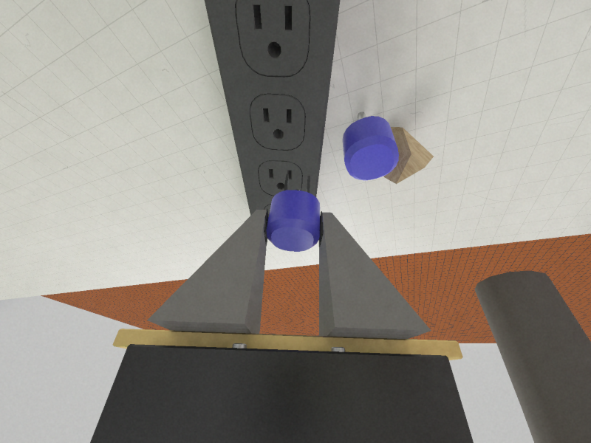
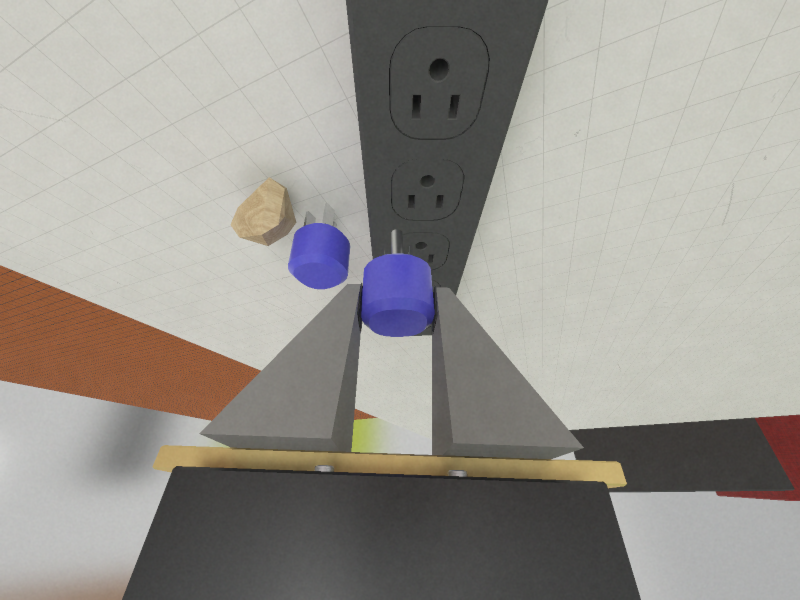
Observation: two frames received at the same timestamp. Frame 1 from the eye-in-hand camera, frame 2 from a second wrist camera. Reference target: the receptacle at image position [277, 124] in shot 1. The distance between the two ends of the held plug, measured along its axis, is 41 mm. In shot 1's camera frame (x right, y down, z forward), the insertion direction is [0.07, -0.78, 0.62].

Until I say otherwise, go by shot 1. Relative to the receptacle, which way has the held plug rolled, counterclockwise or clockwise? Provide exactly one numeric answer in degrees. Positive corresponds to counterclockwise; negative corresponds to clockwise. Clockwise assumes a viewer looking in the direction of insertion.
-1
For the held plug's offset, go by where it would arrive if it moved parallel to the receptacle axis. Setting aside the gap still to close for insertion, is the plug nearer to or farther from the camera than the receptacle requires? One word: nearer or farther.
farther
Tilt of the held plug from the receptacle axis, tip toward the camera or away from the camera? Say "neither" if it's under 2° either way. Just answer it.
neither
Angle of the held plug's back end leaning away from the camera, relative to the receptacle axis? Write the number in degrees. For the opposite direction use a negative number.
1
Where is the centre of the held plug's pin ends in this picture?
(297, 184)
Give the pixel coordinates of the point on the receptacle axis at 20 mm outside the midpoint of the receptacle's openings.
(273, 145)
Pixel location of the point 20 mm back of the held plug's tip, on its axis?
(295, 209)
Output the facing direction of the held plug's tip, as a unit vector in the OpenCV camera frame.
[0.08, -0.79, 0.61]
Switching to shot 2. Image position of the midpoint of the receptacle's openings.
(420, 253)
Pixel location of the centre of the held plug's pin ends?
(396, 241)
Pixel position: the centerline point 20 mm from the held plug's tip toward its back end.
(397, 278)
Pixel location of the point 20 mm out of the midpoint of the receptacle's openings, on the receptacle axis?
(422, 283)
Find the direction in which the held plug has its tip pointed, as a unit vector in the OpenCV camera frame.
[-0.02, -0.85, 0.52]
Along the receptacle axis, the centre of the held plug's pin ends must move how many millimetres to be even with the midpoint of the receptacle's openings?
17.0 mm
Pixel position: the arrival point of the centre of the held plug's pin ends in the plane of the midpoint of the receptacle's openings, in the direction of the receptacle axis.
(396, 214)
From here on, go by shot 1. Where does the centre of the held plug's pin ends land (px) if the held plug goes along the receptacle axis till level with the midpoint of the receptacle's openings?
(299, 167)
